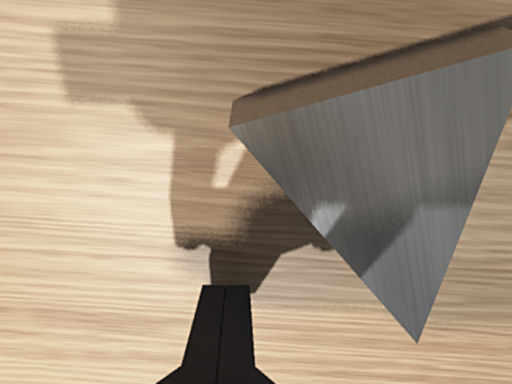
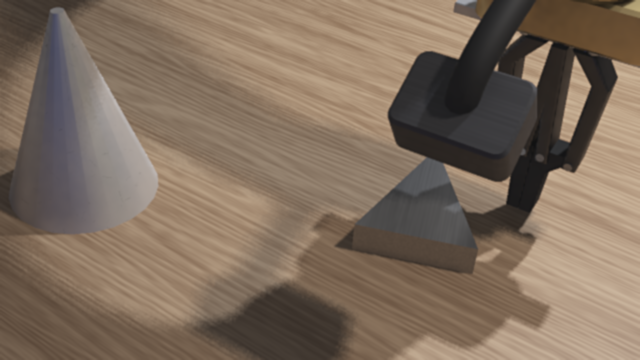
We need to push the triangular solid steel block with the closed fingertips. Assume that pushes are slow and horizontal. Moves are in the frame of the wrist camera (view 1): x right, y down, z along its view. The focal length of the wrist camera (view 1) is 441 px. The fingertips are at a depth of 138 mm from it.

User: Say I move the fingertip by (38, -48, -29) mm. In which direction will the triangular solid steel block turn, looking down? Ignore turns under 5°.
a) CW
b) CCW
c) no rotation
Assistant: a

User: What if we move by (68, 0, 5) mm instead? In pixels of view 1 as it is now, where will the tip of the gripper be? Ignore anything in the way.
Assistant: (436, 299)

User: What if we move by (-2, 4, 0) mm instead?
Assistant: (220, 316)

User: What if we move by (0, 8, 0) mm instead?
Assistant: (226, 328)
